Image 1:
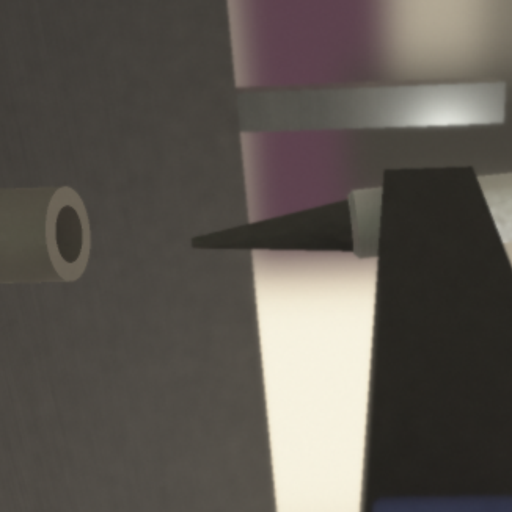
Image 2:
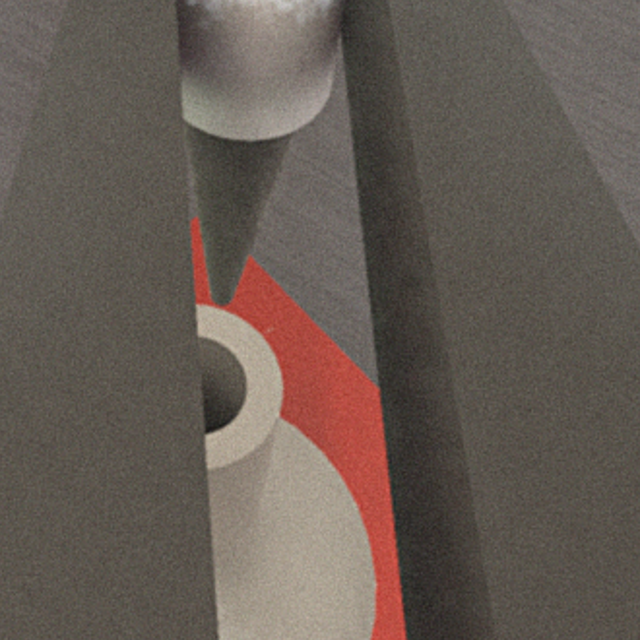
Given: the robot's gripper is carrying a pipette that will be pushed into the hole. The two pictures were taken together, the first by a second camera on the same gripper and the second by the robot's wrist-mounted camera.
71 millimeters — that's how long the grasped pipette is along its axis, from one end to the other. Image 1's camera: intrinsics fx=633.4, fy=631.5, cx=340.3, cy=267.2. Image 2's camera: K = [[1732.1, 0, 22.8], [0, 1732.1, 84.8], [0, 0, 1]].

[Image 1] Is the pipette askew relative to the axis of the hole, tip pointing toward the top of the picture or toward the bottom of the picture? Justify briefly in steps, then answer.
Tip at (192, 243)
50 mm back along its center line: (476, 211)
If it were straight, that would be at (482, 234)
The difference has a component of 23.3 px toward the top of the picture
At about 5.76 px/mm, that's 23.3 / 5.76 = 4.0 mm
Its tail end leans asin(4.0 / 50) = 5° that way, so its tip points toward the bottom of the picture
Answer: down

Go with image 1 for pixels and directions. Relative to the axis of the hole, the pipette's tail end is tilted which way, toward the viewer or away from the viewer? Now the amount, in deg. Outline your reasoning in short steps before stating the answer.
If it were straight, the pipette would be seen about 75° from end-on
It's seen about 79° from end-on
Its tail end leans 79 - 75 = 4° away from the viewer, so its tip points toward the viewer
Answer: away, 4 degrees

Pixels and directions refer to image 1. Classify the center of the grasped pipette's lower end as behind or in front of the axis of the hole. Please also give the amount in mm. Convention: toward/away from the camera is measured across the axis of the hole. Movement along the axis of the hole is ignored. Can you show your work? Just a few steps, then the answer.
Image 1: tip at (192, 243), hole at (69, 234)
Image 2: tip at (221, 296), hole at (193, 384)
Let g be the gap along the axis, d the offset away from image 1's camera, and s the offset downward in image 1
s ≈ 2.2 mm
In image 1 it looks 19.5 mm out along the axis: 0.9 g + 0.43 d = 19.5
In image 2 it looks 1.7 mm across the axis (right is positive): 0.71 d + 0.7 s = 1.7
Solving: g = 21.6 mm, d = 0.2 mm
Answer: behind, 0.2 mm

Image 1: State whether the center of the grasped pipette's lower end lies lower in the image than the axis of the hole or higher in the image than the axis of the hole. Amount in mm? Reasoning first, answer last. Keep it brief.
Tip at (192, 243), hole at (69, 234)
Gap along the axis ≈ 21.6 mm
Pushed straight in, it lands at (70, 246)
Its miss has a component of 12.7 px toward the bottom of the picture
Scale that way ≈ 5.71 px/mm
Offset = 12.7 / 5.71 = 2.2 mm
Answer: lower, 2.2 mm
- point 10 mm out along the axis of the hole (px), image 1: (125, 232)
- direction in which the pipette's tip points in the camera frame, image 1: [-0.99, 0.11, -0.03]
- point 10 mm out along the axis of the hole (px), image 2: (197, 338)
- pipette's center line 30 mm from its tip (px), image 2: (245, 59)
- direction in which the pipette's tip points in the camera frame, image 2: [0.03, 0.64, 0.77]
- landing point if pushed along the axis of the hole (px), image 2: (209, 401)

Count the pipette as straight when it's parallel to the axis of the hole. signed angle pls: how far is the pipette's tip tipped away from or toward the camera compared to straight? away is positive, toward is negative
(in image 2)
-6°
